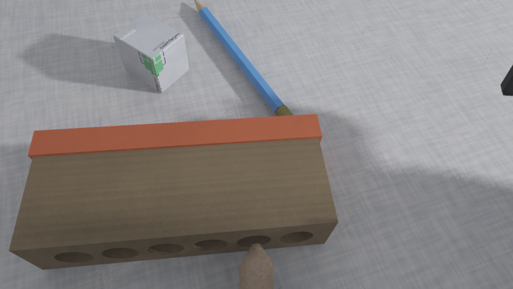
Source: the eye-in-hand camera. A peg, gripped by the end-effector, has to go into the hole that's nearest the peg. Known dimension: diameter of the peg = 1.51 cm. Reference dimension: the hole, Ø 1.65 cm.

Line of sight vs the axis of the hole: 73°
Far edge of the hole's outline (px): (254, 246)
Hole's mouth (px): (253, 241)
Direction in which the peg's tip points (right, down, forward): [0.00, -0.84, 0.55]
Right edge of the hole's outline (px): (270, 239)
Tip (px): (256, 244)
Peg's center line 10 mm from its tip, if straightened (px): (258, 266)
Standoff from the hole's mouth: 0.30 cm
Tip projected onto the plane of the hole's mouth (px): (255, 238)
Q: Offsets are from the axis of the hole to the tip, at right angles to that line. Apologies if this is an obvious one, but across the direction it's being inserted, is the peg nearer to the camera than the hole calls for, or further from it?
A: nearer
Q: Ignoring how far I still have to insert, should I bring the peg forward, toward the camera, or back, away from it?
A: I should bring it back.
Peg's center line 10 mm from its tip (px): (256, 266)
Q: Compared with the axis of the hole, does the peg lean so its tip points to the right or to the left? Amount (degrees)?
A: 6° right
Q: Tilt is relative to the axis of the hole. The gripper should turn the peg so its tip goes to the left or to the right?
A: So the tip goes to the left.
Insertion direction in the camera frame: [-0.10, -0.84, 0.53]
